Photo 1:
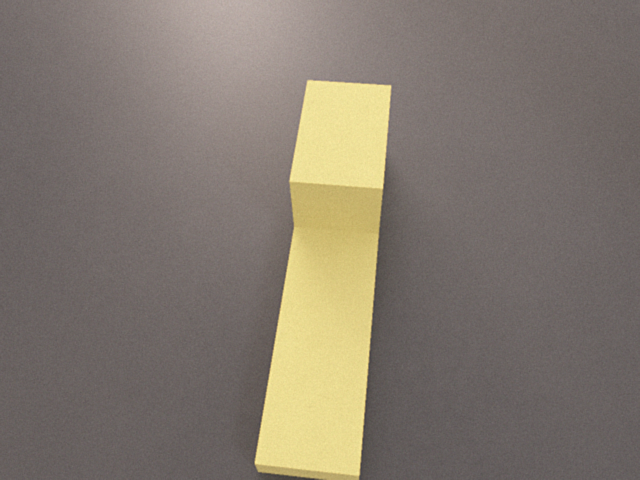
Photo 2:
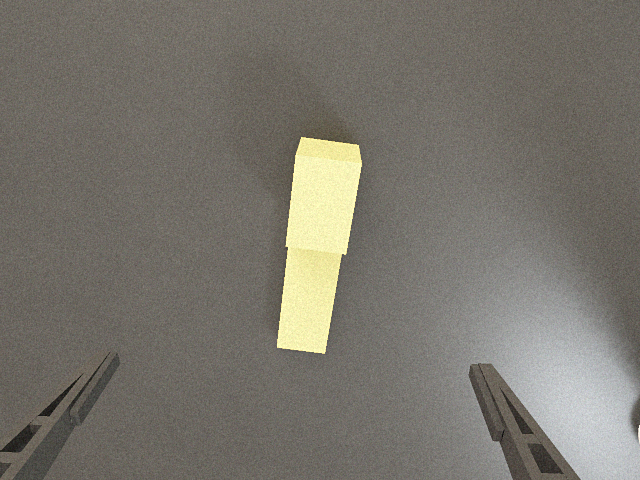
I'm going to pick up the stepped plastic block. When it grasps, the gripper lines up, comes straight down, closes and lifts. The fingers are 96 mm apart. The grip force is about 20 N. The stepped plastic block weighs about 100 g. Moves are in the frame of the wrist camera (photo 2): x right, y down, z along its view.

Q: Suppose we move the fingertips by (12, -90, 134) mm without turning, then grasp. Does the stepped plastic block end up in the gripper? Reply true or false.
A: false
